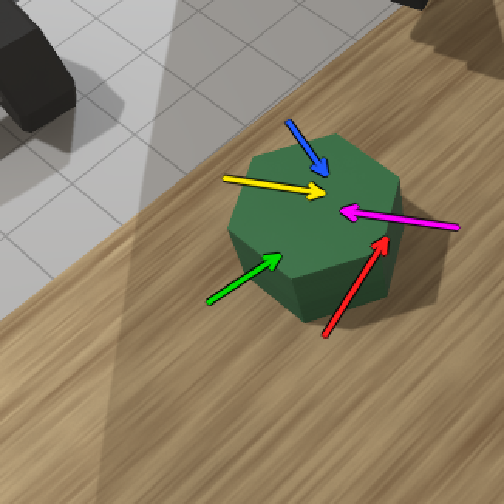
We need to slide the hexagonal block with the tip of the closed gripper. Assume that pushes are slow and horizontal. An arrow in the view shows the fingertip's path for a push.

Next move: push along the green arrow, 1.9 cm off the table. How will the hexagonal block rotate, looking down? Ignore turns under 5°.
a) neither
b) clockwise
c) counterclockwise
a
